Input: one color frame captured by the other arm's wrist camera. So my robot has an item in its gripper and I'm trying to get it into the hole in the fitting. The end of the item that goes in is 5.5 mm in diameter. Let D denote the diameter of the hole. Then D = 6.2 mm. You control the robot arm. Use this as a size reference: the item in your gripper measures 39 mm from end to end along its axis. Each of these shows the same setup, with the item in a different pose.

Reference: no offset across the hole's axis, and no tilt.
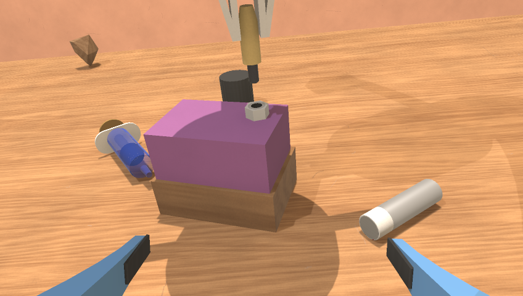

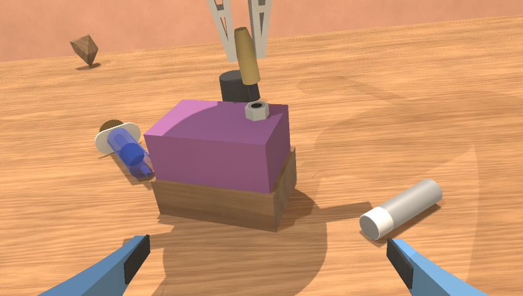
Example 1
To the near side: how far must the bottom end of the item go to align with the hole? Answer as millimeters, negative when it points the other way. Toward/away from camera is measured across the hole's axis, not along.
+1.3
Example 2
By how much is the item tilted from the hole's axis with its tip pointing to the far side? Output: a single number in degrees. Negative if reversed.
+1.5
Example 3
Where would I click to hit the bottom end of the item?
(255, 99)

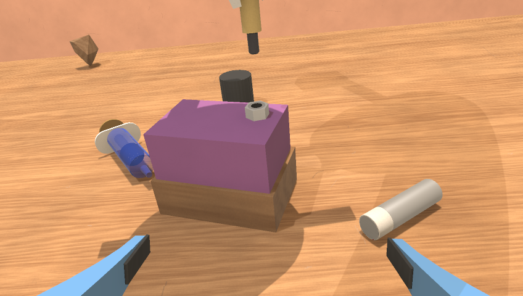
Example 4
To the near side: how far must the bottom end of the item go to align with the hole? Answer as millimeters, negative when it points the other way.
+1.7
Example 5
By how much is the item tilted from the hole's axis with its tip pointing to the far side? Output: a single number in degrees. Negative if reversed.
-4.3
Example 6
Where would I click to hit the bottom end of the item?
(254, 53)

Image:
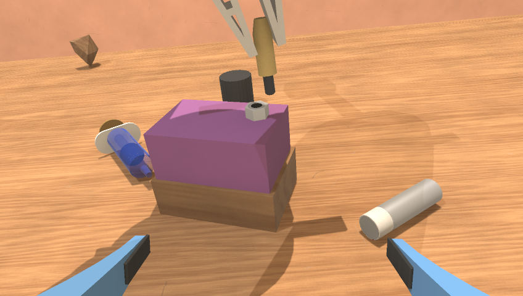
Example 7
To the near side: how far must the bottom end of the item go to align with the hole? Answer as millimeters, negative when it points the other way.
-2.9
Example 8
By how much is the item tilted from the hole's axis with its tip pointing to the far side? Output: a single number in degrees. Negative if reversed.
-4.6
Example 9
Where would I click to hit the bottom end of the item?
(270, 93)

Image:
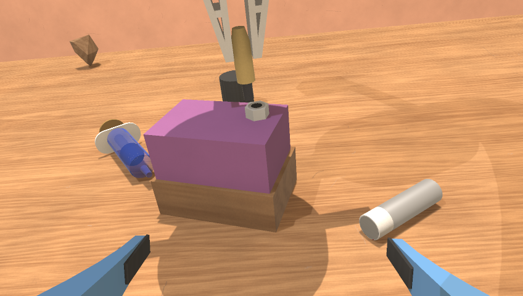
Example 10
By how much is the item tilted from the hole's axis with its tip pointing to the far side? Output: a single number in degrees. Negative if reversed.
+0.2
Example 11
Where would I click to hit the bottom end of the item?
(249, 99)
